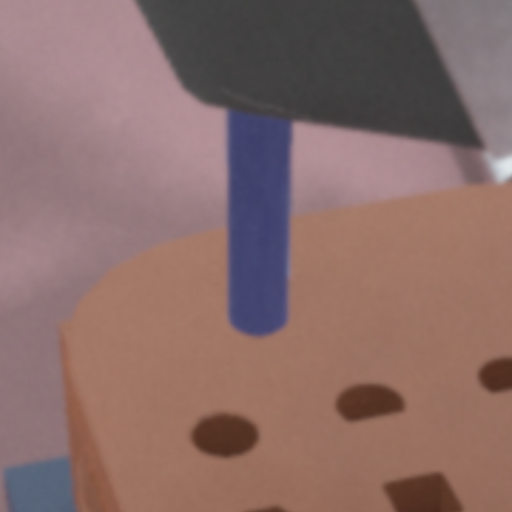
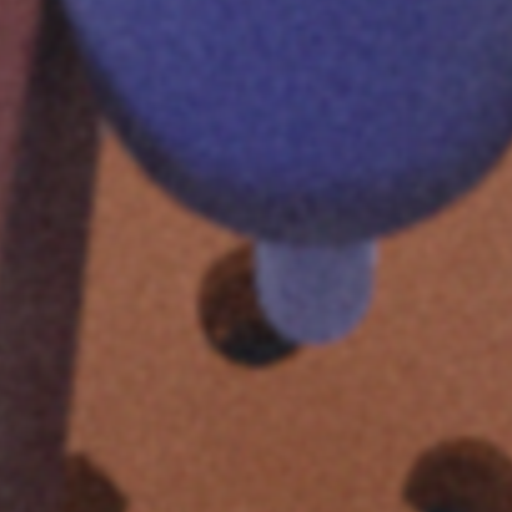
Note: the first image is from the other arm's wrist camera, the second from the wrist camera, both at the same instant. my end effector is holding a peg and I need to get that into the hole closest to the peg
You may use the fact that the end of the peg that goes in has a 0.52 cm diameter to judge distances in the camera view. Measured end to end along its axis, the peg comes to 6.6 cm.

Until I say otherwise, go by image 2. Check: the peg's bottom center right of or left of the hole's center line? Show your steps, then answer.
Bottom at (316, 287), hole at (256, 304)
Gap along the axis ≈ 10.8 mm
Pushed straight in, it lands at (316, 337)
Its miss has a component of 60.2 px right
Scale that way ≈ 20.1 px/mm
Offset = 60.2 / 20.1 = 3.0 mm
Answer: Right
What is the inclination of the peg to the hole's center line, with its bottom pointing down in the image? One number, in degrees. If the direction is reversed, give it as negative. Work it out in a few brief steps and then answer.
Bottom at (316, 287)
30 mm back along its center line: (316, 92)
If it were straight, that would be at (316, 92)
The difference has a component of 0.0 px up in the image
At about 28.22 px/mm, that's 0.0 / 28.22 = 0.0 mm
Its rear end leans asin(0.0 / 30) = 0° that way
Answer: 0
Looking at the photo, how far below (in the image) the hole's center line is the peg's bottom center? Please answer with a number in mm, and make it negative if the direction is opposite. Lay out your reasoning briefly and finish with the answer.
Bottom at (316, 287), hole at (256, 304)
Gap along the axis ≈ 10.8 mm
Pushed straight in, it lands at (316, 337)
Its miss has a component of 33.6 px down in the image
Scale that way ≈ 21.19 px/mm
Offset = 33.6 / 21.19 = 1.6 mm
Answer: 1.6
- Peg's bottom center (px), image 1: (258, 323)
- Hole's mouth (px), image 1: (225, 433)
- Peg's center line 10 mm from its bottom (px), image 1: (258, 224)
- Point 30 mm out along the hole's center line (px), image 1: (222, 135)
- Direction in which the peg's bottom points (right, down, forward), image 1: [0.02, 0.71, 0.70]
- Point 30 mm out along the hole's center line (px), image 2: (240, 133)
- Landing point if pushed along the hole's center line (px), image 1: (257, 420)
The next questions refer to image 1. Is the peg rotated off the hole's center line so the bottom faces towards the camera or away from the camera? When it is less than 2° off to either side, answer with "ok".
ok
